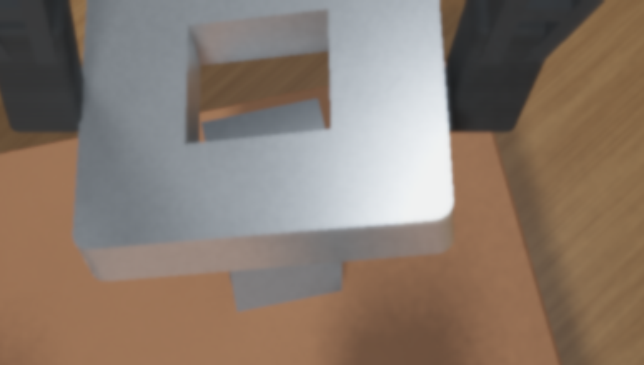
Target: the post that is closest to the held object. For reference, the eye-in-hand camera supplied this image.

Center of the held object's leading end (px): (267, 114)
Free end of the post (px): (271, 161)
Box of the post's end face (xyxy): [201, 98, 343, 226]
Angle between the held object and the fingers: 13°
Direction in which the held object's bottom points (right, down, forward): [0.19, 0.40, 0.90]
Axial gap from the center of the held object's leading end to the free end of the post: 14.0 mm
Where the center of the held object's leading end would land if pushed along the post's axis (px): (272, 166)
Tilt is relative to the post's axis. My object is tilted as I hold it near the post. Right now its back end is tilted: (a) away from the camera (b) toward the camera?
a
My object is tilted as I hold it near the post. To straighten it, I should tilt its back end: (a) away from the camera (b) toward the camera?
b
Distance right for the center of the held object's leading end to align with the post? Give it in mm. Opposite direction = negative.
-0.1
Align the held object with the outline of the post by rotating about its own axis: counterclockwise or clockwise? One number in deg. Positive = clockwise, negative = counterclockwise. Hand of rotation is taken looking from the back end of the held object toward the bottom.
-11
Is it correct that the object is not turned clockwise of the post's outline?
No
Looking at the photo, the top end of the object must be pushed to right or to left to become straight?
right
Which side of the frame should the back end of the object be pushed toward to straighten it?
Right
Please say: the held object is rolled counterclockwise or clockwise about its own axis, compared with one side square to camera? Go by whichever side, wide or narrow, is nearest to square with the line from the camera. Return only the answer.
Clockwise
